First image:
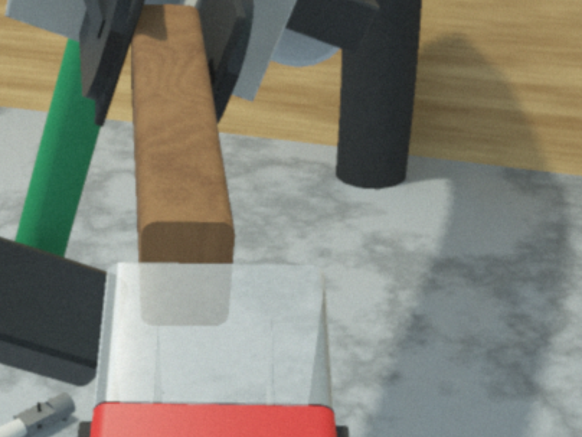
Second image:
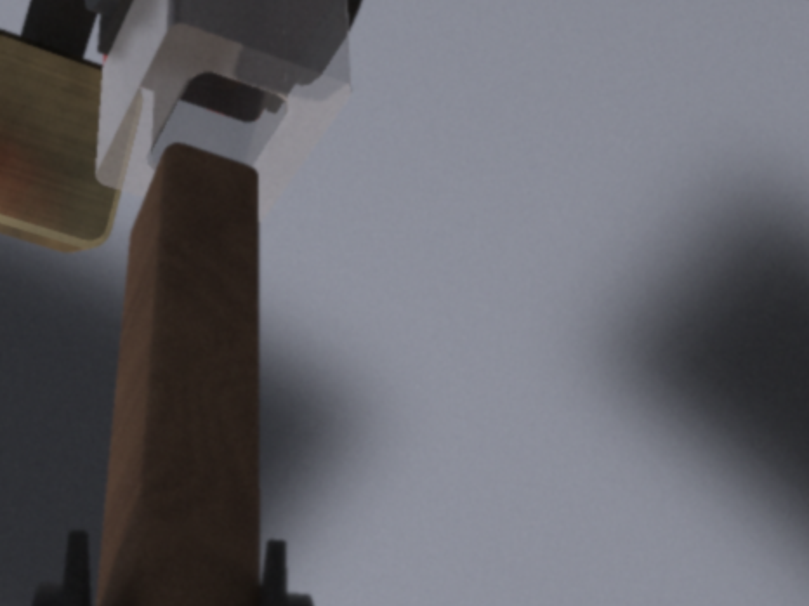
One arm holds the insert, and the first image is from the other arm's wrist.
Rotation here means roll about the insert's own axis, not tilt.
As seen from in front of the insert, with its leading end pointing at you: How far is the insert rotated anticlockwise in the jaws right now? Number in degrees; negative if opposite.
18.2
